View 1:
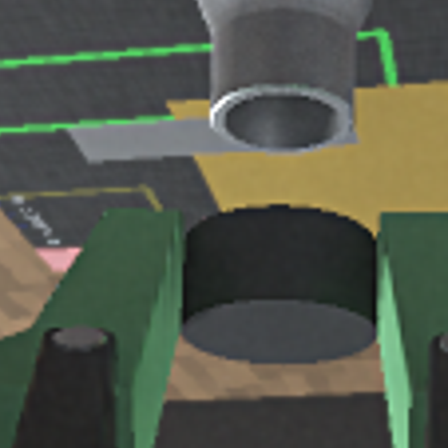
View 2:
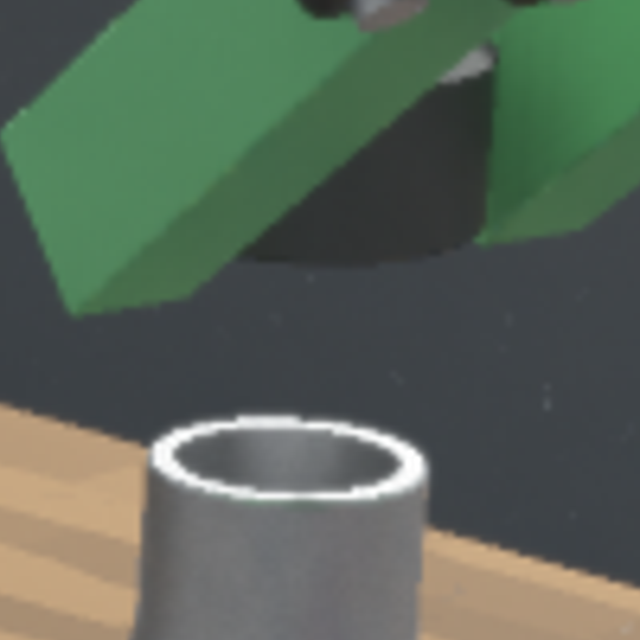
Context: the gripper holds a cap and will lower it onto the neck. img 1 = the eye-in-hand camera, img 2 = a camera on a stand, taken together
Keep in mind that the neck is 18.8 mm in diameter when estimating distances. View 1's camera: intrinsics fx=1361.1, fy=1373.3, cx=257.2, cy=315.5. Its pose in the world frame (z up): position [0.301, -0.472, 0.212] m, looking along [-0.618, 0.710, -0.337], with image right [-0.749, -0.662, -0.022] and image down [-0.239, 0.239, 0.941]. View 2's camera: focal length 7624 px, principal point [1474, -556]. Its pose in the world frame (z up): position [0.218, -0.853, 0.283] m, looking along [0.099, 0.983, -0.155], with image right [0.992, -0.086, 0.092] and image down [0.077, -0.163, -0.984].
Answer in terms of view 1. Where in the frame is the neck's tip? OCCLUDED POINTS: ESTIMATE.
[282, 122]

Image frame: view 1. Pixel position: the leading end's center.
[280, 243]

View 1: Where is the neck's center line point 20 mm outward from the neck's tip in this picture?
[279, 267]

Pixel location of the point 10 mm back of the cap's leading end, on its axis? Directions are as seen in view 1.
[279, 319]

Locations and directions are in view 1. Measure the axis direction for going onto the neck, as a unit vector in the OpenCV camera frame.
[0.02, -0.94, 0.34]

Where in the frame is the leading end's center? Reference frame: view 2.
[303, 216]

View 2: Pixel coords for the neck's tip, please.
[288, 459]

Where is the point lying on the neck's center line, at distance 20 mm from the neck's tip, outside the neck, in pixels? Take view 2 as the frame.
[308, 170]

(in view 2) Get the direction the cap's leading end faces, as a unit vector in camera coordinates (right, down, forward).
[-0.09, 0.98, 0.16]

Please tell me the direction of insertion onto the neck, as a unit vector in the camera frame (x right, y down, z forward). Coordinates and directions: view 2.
[-0.09, 0.98, 0.16]

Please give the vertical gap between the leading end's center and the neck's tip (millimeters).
16.8

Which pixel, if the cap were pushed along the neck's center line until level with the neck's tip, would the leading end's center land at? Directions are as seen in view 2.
[286, 458]

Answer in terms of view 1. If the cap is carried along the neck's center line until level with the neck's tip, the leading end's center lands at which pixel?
[282, 123]

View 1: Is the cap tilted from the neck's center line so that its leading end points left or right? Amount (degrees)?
0°
